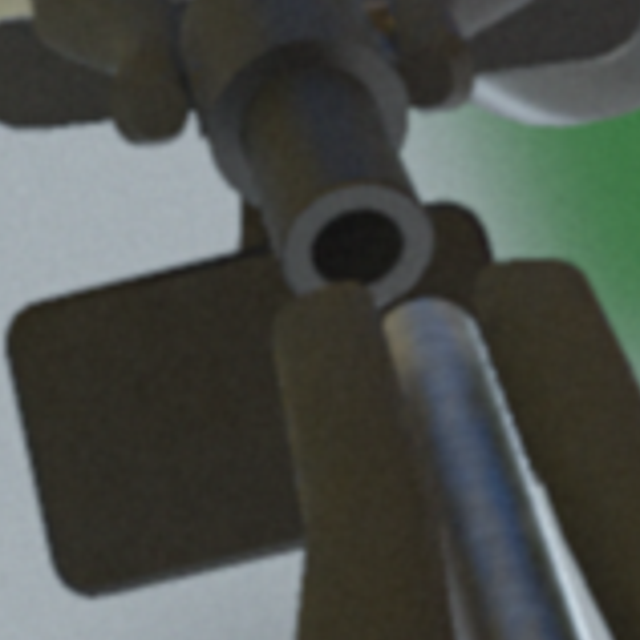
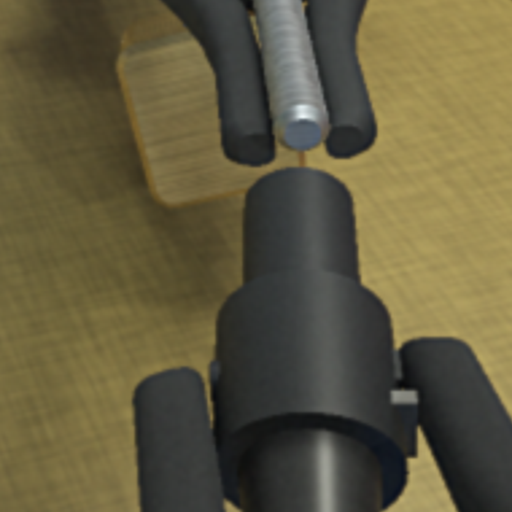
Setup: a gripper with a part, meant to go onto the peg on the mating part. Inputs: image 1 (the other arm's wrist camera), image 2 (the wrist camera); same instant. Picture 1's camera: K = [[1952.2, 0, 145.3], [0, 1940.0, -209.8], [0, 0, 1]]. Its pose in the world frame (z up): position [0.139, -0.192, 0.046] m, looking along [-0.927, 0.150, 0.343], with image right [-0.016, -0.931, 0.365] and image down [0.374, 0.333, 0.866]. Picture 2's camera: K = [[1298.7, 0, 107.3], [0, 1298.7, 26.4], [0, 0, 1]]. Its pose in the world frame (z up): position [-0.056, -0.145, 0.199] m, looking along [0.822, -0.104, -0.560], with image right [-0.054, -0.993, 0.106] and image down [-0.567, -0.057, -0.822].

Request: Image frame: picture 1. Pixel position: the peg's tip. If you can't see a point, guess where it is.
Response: (423, 336)

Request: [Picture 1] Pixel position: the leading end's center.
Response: (357, 248)

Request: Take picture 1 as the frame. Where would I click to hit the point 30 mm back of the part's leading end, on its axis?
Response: (269, 26)

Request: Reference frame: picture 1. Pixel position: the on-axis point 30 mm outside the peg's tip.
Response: (352, 110)

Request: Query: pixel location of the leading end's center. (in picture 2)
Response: (298, 205)

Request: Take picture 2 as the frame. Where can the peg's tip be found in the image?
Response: (302, 134)

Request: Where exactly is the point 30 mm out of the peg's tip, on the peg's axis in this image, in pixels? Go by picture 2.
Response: (341, 334)

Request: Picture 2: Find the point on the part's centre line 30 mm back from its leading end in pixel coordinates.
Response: (309, 488)

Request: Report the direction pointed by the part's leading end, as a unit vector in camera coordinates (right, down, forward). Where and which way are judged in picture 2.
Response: [0.09, -0.59, 0.80]

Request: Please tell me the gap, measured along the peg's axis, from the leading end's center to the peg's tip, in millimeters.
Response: 15.4 mm

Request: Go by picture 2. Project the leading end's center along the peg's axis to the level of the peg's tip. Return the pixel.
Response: (282, 114)

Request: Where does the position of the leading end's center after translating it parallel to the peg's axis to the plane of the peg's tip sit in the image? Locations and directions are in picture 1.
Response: (394, 383)

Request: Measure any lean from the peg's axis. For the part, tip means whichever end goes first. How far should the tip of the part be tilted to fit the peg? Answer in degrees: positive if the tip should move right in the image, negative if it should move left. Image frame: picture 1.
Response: -4°

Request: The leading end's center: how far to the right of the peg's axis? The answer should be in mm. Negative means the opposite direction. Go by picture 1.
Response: -2.3

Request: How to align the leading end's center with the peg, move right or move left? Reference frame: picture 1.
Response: Right

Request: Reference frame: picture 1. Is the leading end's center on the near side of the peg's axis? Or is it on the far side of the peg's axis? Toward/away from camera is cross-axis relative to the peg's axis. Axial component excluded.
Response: Far side

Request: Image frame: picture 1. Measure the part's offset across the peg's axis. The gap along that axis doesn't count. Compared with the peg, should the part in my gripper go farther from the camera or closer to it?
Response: It should go closer to the camera.

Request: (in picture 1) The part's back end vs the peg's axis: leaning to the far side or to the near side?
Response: Near side

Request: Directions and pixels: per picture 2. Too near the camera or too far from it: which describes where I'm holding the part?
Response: Too near the camera.
